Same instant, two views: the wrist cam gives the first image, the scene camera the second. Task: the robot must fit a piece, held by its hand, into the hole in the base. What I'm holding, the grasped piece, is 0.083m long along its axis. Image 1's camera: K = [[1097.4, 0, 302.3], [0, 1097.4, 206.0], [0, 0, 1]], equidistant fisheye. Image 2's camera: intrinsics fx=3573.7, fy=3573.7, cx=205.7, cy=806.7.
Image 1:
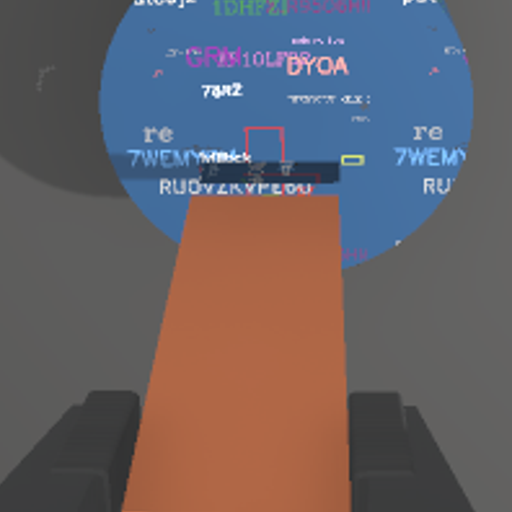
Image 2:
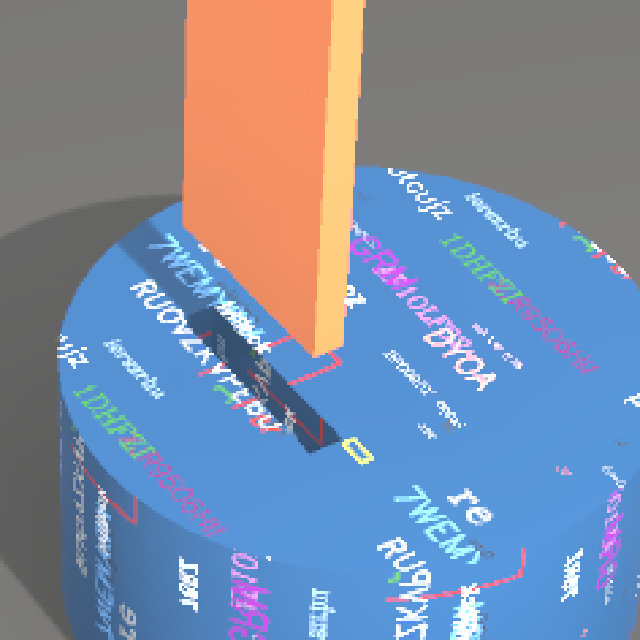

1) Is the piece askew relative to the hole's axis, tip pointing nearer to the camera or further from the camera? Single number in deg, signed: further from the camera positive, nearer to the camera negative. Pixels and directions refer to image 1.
0

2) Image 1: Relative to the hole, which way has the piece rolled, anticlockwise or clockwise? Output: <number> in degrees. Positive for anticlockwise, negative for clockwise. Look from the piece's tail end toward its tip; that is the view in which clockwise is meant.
0

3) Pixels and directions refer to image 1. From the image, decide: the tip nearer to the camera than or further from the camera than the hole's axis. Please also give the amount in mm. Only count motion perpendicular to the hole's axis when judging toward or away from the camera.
0.1 mm further

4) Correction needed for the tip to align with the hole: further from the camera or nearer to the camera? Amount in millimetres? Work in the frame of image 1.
0.1 mm nearer
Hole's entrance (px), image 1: (269, 172)
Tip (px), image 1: (264, 204)
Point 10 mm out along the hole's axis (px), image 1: (267, 195)
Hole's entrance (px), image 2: (260, 378)
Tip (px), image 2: (261, 286)
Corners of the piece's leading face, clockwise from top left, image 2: (182, 227), (212, 215), (343, 346), (313, 359)
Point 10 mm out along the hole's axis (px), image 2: (262, 310)
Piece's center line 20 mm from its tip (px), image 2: (267, 140)
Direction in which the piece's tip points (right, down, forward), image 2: [-0.02, 0.67, 0.75]
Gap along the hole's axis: 13.4 mm
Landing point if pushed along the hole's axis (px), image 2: (258, 377)
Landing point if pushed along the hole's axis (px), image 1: (267, 173)
